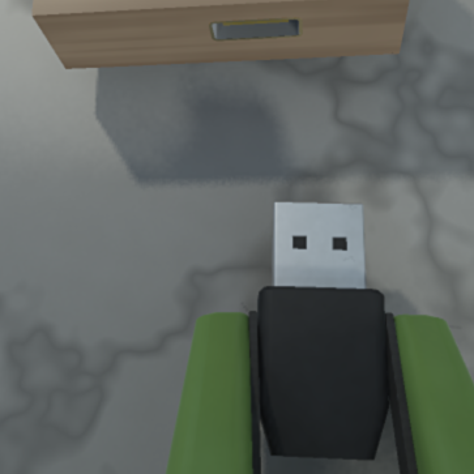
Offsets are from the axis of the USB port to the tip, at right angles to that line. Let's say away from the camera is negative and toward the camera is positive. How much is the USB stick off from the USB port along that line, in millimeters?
-3.0 mm

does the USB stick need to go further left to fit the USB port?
yes
